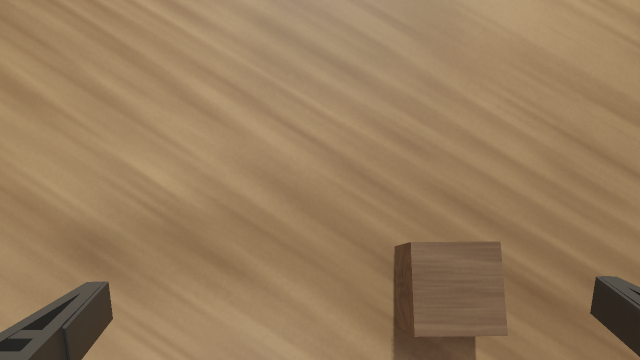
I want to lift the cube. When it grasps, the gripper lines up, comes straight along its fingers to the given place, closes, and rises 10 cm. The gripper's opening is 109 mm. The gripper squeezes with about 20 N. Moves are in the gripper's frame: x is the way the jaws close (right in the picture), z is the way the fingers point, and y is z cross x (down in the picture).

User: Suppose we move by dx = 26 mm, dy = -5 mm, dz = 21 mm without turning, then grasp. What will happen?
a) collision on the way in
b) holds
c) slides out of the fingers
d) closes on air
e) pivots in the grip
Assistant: b
